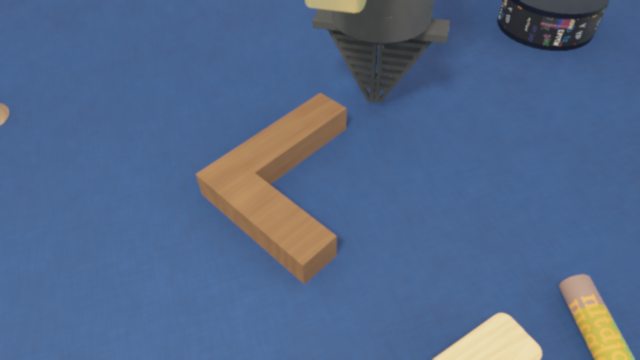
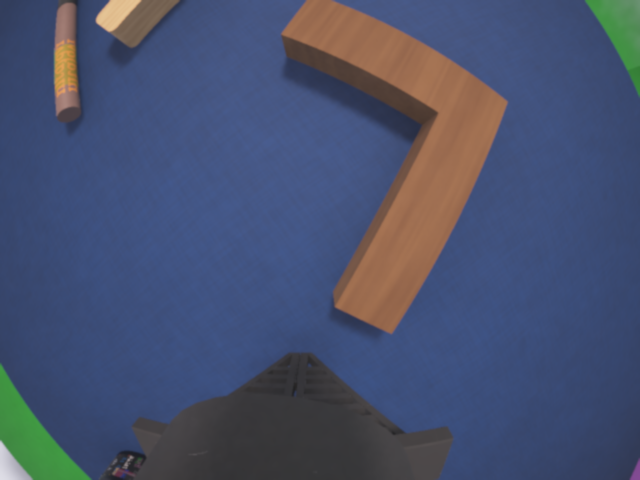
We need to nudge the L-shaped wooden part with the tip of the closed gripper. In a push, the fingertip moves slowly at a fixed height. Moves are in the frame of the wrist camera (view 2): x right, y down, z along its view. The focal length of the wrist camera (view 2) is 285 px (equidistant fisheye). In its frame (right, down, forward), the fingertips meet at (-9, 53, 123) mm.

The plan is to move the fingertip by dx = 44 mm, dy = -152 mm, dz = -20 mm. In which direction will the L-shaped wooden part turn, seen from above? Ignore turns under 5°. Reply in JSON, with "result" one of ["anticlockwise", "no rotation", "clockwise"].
{"result": "clockwise"}
